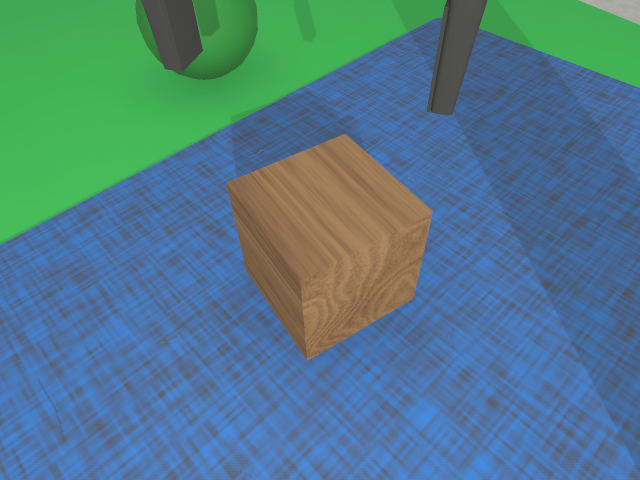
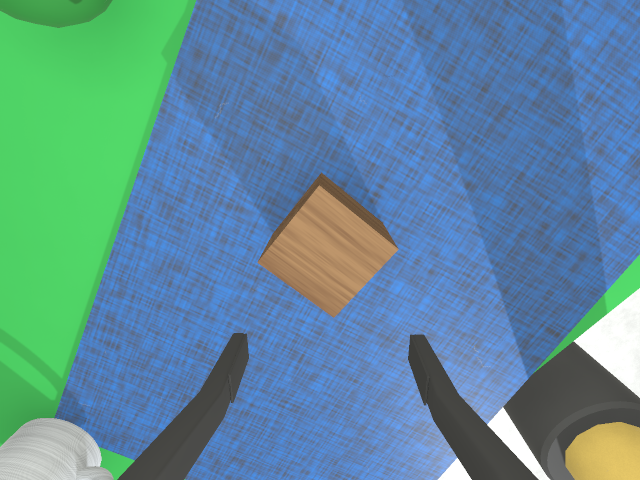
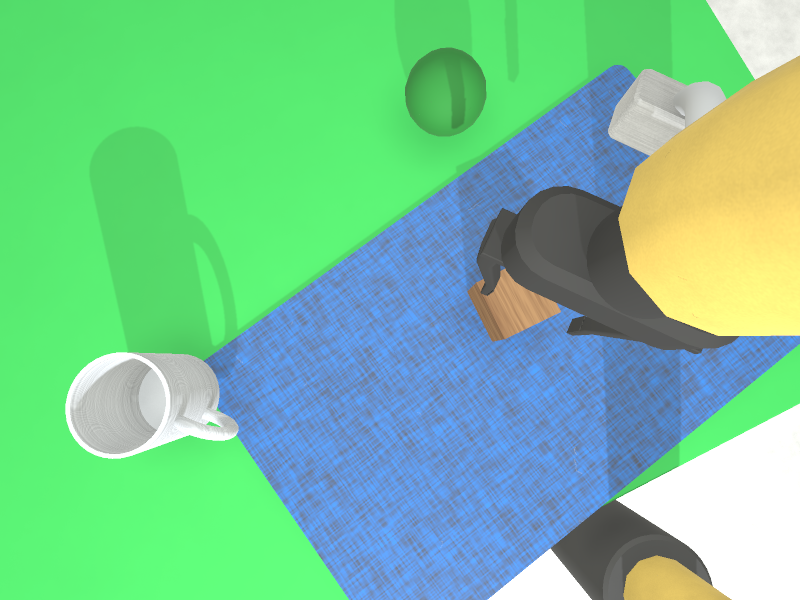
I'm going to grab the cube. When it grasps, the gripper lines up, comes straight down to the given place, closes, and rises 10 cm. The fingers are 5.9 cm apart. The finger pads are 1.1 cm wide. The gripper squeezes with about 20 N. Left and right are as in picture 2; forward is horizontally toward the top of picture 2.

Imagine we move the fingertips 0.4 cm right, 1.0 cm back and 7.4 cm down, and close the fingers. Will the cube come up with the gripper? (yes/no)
no
